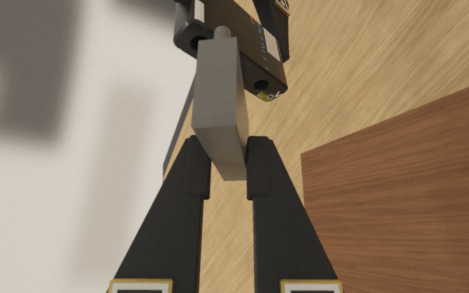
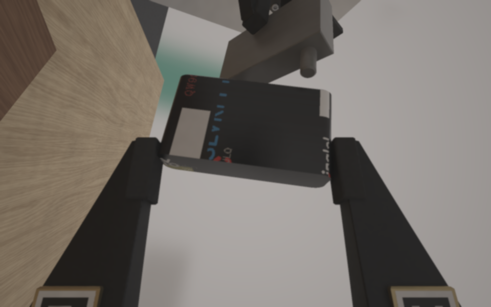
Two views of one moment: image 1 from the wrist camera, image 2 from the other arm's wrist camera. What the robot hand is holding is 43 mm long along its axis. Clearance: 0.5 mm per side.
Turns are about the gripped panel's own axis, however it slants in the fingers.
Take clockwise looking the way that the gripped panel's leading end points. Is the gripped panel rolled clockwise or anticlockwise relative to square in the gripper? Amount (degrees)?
9° anticlockwise
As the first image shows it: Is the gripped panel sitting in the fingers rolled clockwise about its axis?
no
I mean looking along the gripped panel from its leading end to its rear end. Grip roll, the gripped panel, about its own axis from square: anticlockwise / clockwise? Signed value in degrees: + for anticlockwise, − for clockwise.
-9
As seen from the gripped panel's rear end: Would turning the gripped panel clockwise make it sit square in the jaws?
yes
